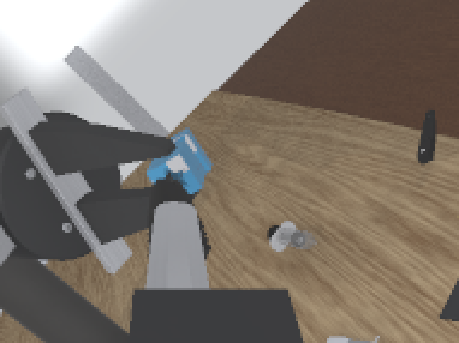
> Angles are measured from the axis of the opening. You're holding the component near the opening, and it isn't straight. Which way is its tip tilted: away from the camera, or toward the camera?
away

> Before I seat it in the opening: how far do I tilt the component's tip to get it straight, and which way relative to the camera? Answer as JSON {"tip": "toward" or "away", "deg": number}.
{"tip": "toward", "deg": 12.8}

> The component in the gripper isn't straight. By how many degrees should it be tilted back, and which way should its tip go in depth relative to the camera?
12.8°, tip toward the camera

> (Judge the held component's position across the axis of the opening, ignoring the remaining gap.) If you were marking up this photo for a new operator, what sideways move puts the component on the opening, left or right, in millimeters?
Right, 1.8 mm

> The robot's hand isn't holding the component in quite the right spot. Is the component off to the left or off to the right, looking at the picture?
It's off to the left.

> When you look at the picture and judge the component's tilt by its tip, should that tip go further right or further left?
The tip should go further right.
